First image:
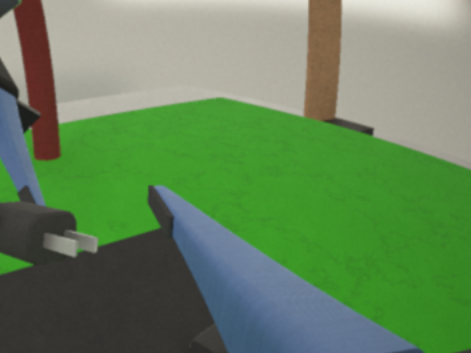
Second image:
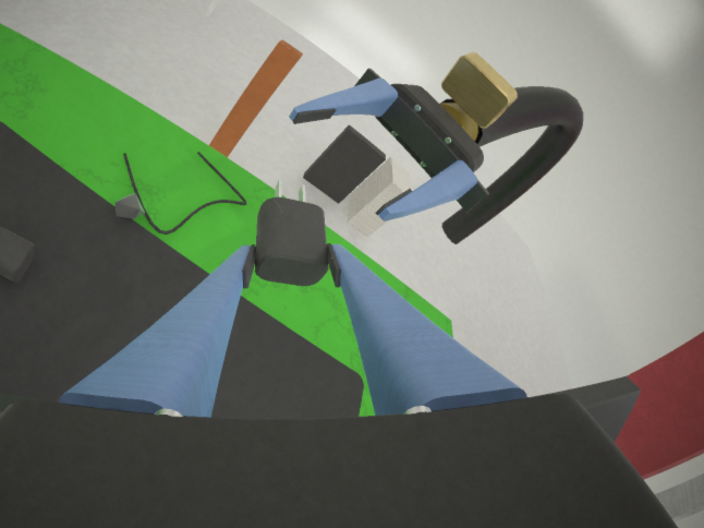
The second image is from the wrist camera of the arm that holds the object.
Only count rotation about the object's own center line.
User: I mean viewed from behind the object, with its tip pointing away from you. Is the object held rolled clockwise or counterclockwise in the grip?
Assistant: Clockwise
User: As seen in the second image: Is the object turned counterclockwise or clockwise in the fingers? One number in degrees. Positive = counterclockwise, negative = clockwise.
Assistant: -19
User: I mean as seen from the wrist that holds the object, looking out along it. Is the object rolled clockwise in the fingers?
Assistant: Yes
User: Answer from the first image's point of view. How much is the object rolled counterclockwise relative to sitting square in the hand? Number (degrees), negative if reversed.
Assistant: +19
